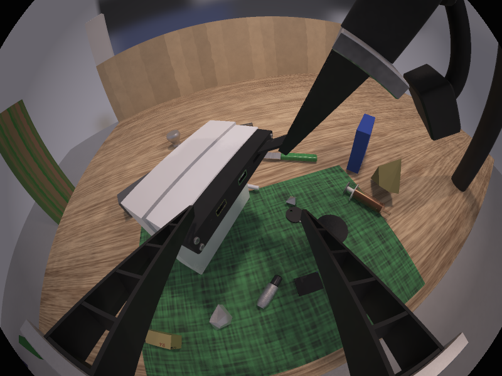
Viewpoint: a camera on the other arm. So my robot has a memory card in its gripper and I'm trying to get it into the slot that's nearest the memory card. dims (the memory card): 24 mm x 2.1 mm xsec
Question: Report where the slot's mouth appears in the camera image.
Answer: [259, 154]
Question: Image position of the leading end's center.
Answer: [262, 147]
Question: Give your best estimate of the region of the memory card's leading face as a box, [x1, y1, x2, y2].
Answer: [257, 140, 267, 154]
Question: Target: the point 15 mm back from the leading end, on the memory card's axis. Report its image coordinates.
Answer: [276, 142]
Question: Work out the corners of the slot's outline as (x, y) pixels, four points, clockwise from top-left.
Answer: [264, 145], [264, 148], [253, 164], [252, 160]
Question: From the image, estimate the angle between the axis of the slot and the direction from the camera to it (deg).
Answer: 68
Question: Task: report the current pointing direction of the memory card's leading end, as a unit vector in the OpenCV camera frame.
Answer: [-0.76, 0.13, 0.64]
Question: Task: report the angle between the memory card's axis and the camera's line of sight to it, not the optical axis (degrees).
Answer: 57
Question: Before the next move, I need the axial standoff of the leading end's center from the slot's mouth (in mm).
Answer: 3.1
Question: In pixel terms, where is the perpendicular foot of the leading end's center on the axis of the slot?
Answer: [262, 154]
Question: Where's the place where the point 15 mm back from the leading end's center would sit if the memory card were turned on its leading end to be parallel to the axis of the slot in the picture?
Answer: [277, 149]
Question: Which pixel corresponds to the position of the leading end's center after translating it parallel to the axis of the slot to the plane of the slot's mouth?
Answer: [259, 146]
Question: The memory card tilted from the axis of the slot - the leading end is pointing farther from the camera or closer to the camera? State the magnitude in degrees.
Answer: 15° farther
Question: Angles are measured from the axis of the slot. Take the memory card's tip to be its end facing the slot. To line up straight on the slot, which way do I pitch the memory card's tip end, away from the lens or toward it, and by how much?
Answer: Toward the lens, 15°
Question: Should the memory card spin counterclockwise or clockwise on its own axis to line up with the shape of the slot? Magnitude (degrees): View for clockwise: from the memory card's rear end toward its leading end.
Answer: 5° counterclockwise
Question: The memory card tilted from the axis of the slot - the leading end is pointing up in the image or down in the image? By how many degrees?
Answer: 23° down
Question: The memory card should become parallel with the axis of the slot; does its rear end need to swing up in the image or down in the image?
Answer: down
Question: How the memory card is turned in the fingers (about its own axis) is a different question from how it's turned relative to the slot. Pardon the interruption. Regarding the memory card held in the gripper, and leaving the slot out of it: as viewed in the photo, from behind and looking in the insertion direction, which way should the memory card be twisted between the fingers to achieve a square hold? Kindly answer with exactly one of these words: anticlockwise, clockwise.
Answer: anticlockwise
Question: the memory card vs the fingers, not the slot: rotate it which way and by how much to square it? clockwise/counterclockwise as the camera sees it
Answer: counterclockwise, 11°
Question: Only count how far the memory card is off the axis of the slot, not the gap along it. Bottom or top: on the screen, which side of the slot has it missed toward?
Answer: top
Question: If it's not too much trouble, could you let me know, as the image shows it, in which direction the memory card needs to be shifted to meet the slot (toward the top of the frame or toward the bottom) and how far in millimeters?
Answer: Toward the bottom of the frame, 7.4 mm
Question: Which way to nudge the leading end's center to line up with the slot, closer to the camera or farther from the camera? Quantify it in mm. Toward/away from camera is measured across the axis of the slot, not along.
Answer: Hard to tell from this view: probably between 4.0 mm closer and 7.0 mm farther. A closer look or another angle would help.
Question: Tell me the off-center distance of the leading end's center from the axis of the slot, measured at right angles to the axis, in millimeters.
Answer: 7.5
